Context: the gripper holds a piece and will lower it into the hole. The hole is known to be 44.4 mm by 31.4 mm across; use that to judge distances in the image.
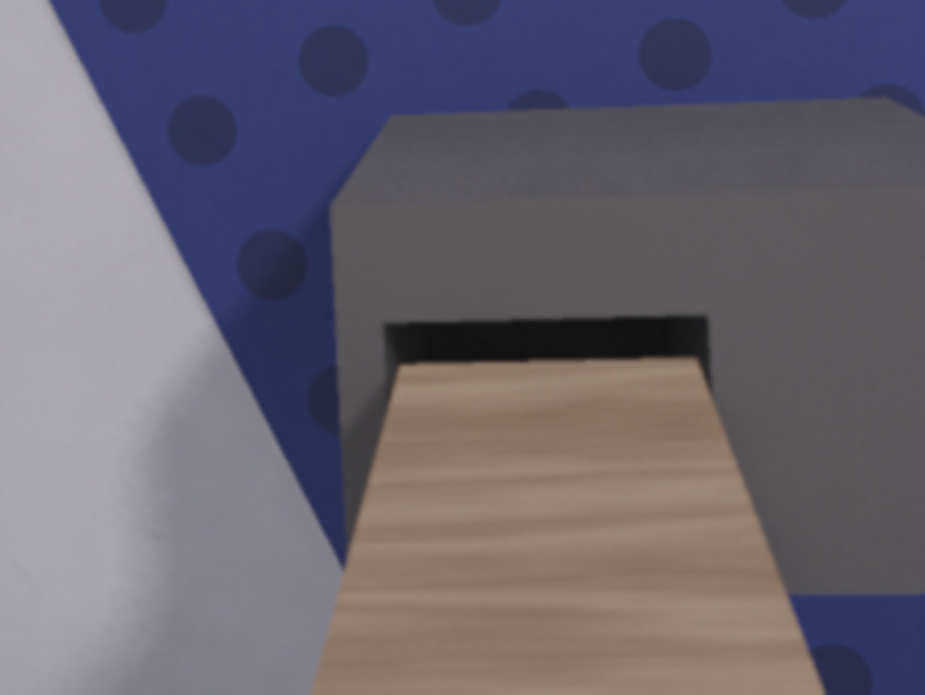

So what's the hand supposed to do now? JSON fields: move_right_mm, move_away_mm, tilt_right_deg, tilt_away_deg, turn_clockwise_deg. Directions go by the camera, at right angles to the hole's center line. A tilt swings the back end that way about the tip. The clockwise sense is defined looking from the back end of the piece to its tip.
{"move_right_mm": -0.1, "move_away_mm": -1.8, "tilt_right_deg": 0, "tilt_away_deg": 0, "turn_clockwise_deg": 0}
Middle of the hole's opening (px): x=549, y=433
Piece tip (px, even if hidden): x=551, y=457
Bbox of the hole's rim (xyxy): [382, 314, 720, 551]
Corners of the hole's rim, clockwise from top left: x=382, y=322, x=708, y=314, x=720, y=547, x=393, y=551
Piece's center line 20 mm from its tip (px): x=555, y=529
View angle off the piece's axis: 23.1°
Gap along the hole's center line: 3 mm
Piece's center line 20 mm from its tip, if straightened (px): x=555, y=528
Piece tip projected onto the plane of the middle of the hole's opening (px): x=551, y=447
